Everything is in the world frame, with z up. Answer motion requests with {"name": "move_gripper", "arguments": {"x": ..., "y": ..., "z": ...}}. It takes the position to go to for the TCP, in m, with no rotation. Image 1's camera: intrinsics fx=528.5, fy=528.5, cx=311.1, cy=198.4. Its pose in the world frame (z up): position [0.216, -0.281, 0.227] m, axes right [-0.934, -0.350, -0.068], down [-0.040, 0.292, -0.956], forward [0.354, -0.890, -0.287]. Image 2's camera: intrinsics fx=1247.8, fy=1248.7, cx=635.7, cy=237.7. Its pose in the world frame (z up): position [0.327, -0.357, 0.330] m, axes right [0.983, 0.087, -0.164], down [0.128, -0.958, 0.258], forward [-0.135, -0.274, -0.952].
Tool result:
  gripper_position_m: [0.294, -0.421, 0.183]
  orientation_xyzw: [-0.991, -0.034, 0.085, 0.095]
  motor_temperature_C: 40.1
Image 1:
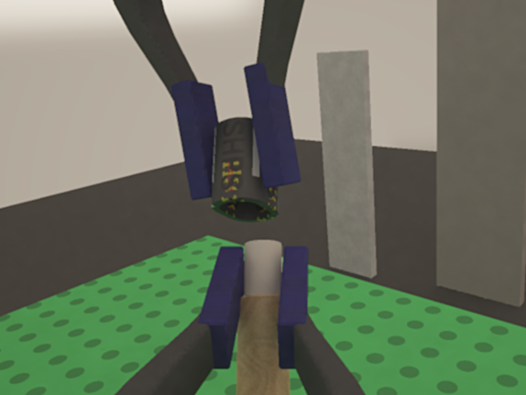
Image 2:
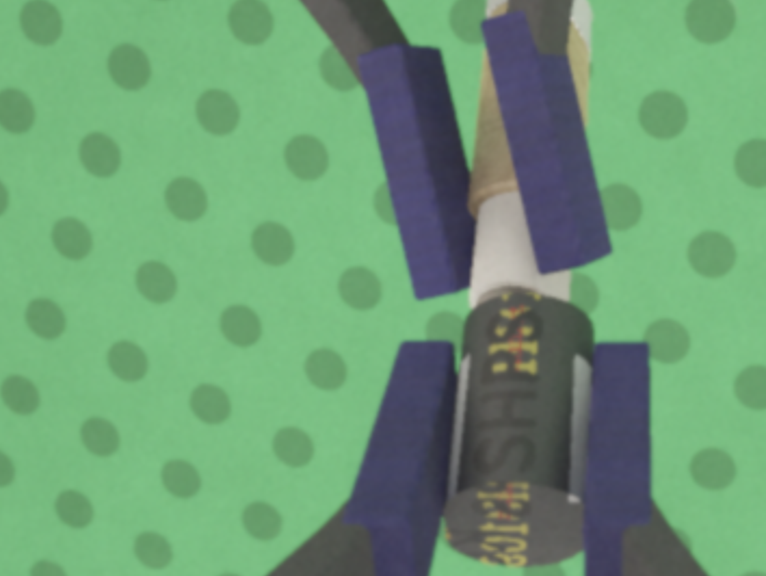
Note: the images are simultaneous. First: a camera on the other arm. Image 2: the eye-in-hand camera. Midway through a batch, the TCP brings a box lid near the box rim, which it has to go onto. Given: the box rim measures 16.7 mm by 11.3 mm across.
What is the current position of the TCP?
[0.294, -0.421, 0.183]

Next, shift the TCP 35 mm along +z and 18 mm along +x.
{"name": "move_gripper", "arguments": {"x": 0.312, "y": -0.421, "z": 0.218}}
